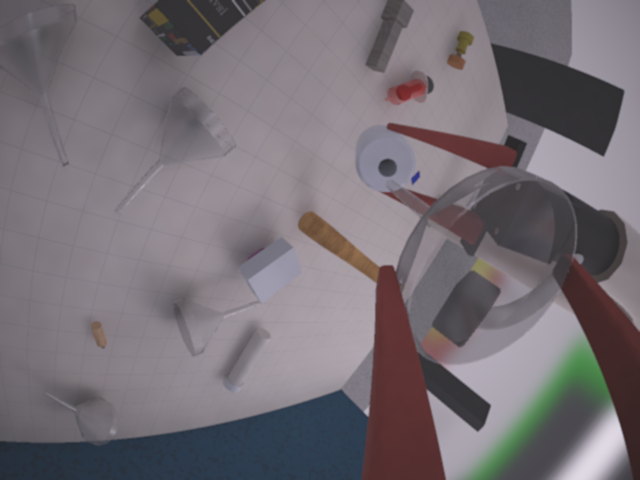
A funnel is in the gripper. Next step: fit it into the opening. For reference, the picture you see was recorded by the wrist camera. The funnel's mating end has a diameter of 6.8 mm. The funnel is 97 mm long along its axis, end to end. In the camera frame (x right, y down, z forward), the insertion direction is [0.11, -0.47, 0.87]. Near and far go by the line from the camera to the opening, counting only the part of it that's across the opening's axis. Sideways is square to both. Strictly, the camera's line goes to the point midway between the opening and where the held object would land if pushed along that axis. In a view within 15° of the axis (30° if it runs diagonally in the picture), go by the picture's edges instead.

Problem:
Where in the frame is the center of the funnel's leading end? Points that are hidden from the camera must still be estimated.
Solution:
(390, 184)

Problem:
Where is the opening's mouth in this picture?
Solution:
(387, 167)

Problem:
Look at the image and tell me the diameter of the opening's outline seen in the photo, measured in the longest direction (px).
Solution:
19 px

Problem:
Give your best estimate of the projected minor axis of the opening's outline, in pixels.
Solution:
18 px

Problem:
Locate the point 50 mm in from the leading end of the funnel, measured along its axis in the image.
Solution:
(433, 219)

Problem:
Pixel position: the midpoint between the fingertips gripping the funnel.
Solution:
(486, 269)

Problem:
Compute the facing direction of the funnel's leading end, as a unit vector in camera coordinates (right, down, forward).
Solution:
[-0.14, -0.44, 0.89]

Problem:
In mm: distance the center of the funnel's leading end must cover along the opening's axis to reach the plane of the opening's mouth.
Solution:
19 mm

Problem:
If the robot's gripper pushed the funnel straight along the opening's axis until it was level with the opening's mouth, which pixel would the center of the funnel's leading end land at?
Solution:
(387, 174)

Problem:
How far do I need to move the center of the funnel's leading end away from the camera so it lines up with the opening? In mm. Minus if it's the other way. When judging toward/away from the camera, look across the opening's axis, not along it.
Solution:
-4

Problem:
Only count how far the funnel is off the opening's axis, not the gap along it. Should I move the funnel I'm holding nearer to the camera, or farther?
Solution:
I should move it nearer.

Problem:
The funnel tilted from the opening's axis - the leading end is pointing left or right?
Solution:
Left

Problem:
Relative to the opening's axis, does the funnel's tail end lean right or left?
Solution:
Right
